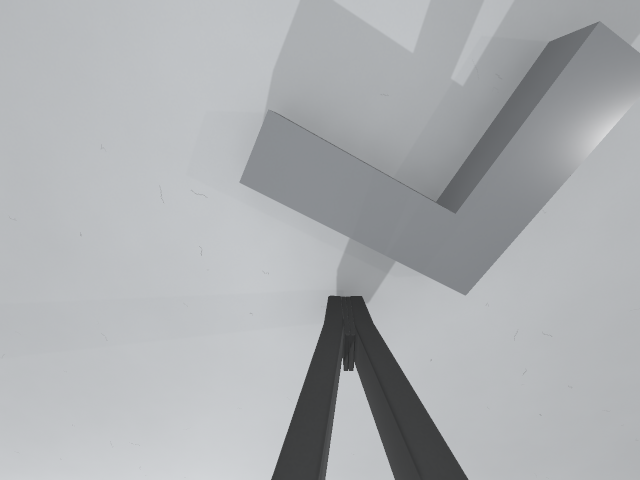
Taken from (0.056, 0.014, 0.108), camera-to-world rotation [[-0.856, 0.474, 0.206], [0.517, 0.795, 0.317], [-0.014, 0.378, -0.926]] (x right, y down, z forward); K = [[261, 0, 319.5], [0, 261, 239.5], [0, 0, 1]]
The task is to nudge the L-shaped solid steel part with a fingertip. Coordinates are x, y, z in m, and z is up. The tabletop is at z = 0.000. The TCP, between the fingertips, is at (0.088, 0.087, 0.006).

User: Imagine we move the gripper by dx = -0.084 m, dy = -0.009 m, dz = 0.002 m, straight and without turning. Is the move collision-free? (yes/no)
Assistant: no

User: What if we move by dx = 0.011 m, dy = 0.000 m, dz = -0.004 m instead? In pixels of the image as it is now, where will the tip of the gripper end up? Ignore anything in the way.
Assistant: (324, 316)

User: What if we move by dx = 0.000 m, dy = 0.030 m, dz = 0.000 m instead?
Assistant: (372, 353)

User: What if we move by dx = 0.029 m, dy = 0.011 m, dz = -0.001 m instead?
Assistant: (306, 349)
